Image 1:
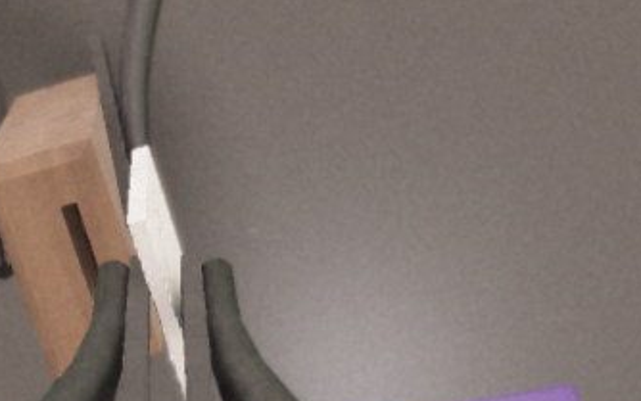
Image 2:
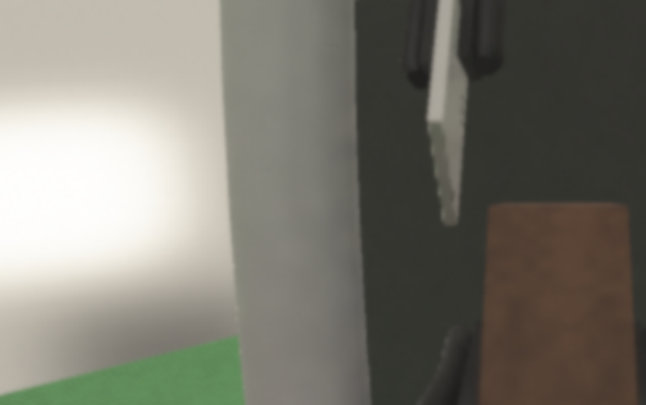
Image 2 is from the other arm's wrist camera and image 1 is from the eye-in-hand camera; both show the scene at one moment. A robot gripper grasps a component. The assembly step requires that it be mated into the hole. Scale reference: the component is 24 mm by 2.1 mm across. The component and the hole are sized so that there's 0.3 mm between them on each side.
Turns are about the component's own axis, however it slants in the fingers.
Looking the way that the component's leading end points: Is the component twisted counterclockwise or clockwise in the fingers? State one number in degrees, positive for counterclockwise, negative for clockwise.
16

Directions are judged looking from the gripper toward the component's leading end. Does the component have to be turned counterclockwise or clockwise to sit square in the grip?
Clockwise

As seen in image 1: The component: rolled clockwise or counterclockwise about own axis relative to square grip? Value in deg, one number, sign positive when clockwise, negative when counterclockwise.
-16

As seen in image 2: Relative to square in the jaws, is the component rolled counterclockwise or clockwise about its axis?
Clockwise
